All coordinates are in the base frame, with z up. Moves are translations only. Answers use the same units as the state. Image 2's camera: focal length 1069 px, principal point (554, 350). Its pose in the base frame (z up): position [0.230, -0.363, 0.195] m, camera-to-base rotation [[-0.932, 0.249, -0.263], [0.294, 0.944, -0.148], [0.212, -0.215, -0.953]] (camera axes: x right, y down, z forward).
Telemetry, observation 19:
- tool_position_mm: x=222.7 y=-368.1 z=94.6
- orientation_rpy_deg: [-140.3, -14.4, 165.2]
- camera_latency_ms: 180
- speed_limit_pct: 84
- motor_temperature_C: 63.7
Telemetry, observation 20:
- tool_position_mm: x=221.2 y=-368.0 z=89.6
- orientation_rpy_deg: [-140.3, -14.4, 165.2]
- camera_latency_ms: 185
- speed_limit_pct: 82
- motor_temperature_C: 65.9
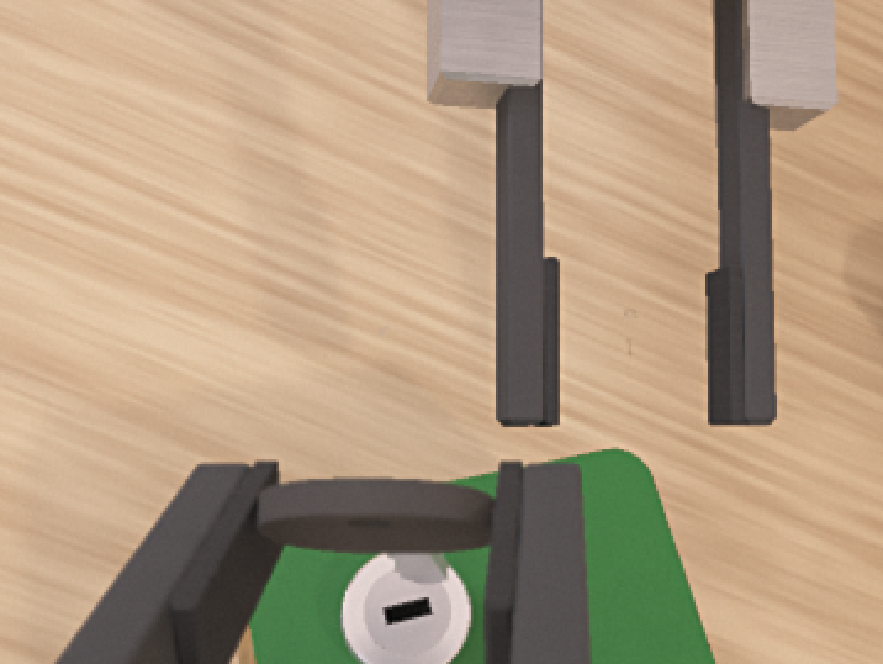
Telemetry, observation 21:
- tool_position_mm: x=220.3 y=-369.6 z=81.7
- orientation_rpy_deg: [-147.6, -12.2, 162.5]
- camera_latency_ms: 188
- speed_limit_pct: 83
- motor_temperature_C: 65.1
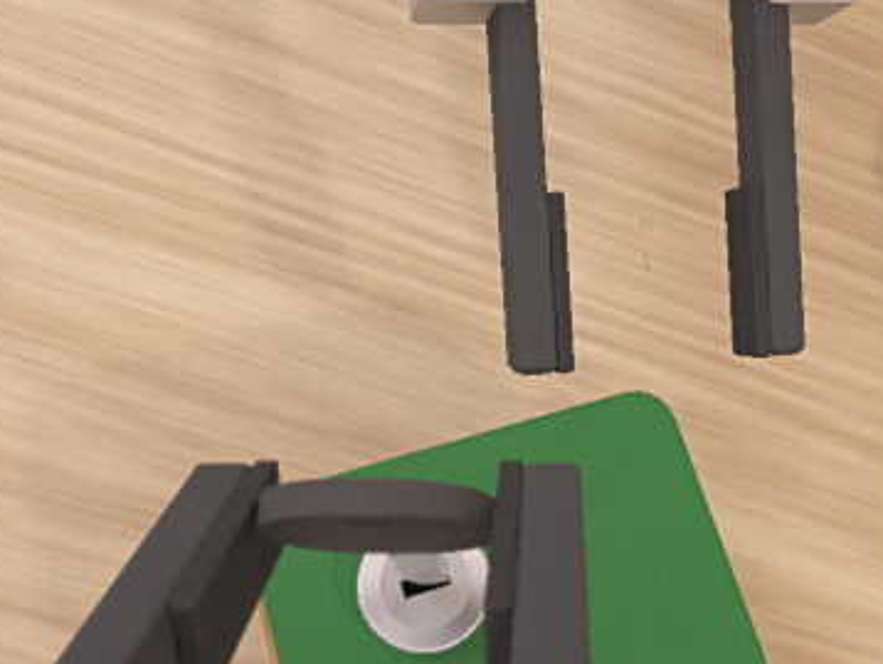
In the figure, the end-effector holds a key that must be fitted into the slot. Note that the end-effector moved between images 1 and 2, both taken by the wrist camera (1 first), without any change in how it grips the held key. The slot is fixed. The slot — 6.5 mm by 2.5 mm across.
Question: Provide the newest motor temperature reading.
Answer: 65.1 C

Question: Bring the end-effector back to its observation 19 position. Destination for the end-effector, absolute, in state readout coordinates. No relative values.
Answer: x=222.7 y=-368.1 z=94.6

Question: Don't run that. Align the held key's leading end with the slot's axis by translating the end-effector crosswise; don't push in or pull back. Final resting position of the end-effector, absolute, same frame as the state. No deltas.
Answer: x=220.6 y=-368.8 z=81.8
